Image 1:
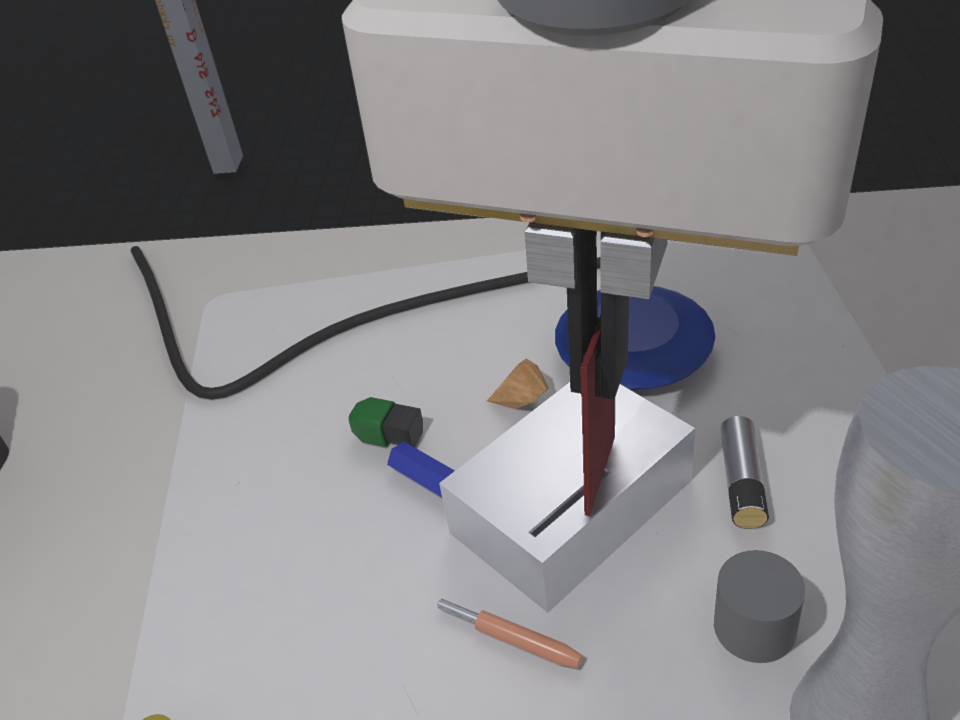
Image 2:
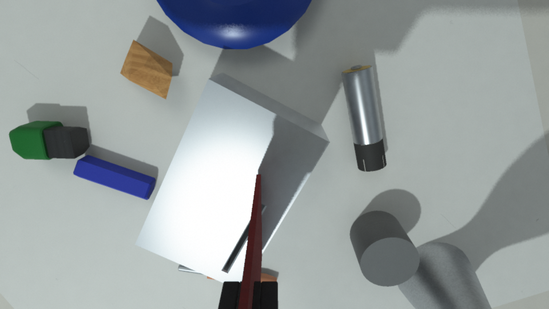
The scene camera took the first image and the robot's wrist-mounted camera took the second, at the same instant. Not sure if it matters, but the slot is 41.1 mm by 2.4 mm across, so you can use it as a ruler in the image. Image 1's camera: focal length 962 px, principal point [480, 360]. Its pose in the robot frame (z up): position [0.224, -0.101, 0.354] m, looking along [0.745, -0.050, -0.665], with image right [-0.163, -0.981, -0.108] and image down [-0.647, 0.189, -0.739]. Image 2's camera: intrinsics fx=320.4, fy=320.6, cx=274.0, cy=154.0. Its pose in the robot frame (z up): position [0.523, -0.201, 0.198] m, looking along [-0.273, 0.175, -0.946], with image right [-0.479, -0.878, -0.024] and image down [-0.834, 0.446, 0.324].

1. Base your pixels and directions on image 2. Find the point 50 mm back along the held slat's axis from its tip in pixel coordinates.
[252, 298]
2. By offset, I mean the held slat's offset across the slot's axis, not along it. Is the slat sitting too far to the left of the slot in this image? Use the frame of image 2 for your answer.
No
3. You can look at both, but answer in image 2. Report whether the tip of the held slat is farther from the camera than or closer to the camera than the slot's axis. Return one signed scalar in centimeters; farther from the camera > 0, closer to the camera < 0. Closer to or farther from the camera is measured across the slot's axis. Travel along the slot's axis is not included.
-1.52
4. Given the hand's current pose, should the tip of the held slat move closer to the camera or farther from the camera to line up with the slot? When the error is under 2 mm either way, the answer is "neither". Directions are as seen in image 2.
Farther
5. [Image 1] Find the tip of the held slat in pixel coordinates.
[600, 475]
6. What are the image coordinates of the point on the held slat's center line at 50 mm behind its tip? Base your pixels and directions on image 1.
[599, 383]
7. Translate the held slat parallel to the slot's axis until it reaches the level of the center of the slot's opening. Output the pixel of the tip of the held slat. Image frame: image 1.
[600, 477]
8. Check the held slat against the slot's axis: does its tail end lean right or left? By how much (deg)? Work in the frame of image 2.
Right, 1°
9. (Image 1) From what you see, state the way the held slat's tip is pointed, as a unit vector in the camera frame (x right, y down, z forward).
[0.09, 0.73, 0.68]
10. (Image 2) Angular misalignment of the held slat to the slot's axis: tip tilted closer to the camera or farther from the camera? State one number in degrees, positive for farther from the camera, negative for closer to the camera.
-1
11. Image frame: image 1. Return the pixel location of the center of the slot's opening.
[570, 501]
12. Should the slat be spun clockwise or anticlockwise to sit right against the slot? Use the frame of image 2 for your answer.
clockwise
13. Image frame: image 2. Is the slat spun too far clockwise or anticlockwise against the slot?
anticlockwise
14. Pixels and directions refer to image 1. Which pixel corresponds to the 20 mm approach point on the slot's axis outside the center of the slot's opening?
[568, 466]
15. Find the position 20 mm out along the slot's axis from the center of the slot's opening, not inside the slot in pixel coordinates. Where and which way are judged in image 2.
[237, 267]
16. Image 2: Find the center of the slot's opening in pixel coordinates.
[243, 239]
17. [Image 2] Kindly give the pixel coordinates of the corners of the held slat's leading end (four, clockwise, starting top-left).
[256, 174], [261, 174], [262, 252], [257, 252]
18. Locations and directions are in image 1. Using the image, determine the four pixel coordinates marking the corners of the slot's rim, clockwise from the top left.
[530, 532], [604, 469], [608, 472], [535, 535]
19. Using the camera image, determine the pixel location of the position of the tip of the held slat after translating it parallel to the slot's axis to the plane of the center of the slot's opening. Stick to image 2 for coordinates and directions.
[259, 213]
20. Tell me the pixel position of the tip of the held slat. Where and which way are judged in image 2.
[259, 215]
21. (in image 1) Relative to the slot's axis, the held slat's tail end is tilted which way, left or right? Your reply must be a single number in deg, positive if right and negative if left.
1
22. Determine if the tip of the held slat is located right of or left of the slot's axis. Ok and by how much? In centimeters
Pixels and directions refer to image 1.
Right, 1.18 cm
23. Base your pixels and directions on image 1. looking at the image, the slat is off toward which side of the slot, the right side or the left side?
the right side
